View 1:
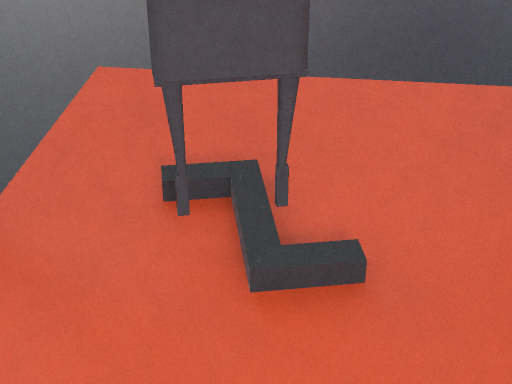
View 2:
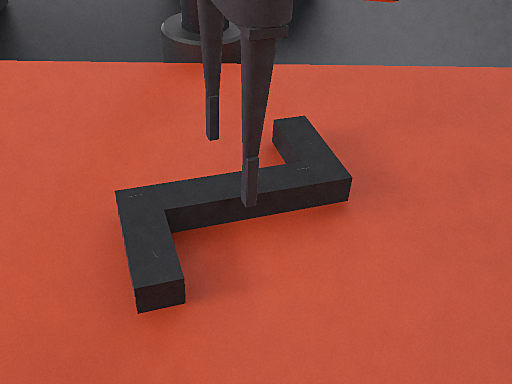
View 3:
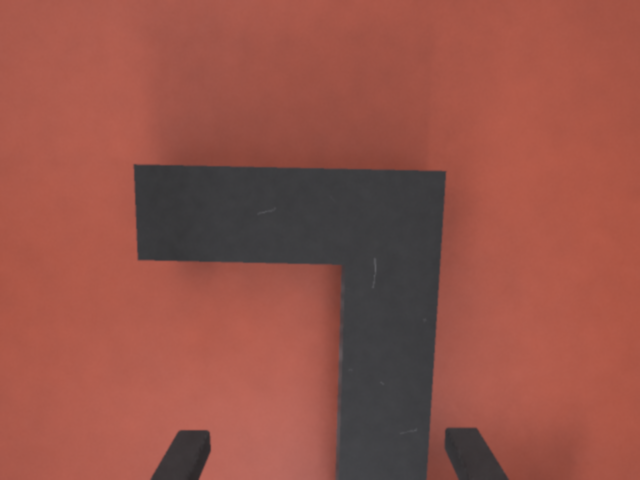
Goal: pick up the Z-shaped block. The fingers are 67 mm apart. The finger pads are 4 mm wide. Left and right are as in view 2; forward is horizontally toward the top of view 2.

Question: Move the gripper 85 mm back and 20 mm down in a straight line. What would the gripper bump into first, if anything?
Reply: The Z-shaped block
